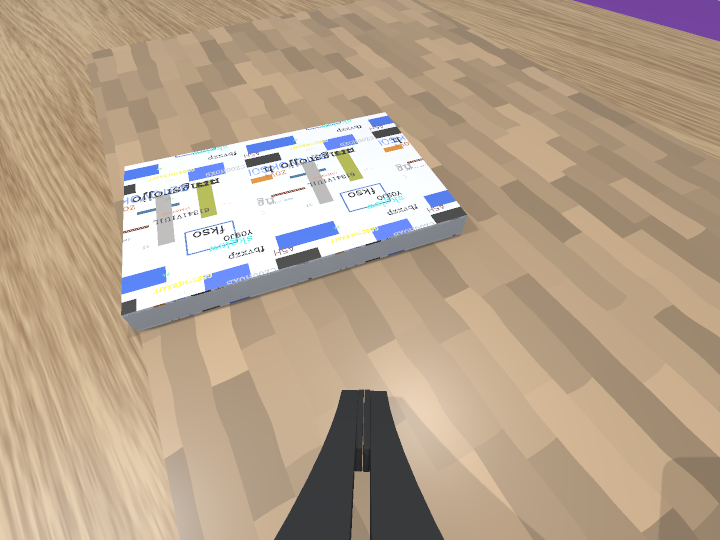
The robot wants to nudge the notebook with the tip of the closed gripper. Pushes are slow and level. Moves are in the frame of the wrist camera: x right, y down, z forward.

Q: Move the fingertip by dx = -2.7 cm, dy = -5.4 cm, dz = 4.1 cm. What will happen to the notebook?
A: It slides along with almost no turn.
